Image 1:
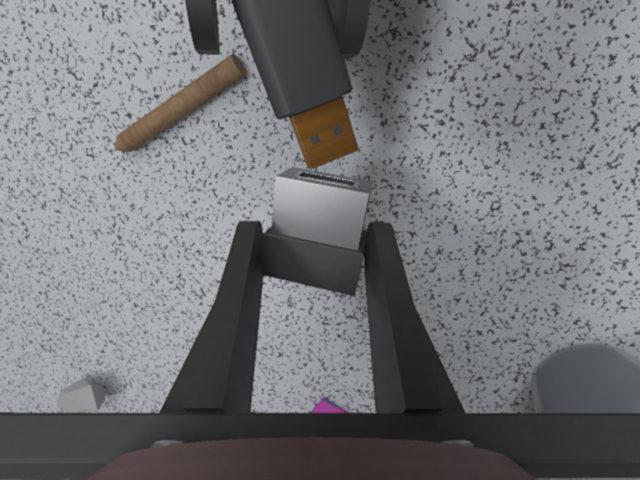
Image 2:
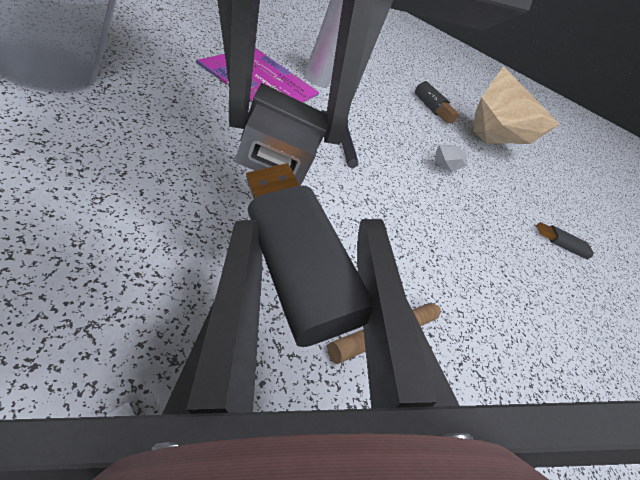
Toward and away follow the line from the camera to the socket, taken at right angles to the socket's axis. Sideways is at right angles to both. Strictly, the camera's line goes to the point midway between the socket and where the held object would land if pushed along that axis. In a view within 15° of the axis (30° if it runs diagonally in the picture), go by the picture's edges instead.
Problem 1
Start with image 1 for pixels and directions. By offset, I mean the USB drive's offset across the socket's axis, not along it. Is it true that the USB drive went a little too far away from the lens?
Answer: Yes
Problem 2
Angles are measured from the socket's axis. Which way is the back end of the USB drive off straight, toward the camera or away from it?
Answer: Toward the camera, by 2.0°.
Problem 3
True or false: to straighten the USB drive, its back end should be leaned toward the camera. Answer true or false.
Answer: false
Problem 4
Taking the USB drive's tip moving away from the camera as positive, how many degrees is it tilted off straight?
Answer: 2.0°
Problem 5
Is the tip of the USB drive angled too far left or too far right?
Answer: Too far right
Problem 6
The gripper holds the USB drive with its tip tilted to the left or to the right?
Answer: The tip is tilted to the right.
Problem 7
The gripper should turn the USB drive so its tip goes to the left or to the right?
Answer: So the tip goes to the left.
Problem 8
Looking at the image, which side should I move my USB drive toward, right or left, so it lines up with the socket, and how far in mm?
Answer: Left, 0.6 mm
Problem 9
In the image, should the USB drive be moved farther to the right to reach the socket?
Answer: No
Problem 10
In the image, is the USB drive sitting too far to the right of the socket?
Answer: Yes
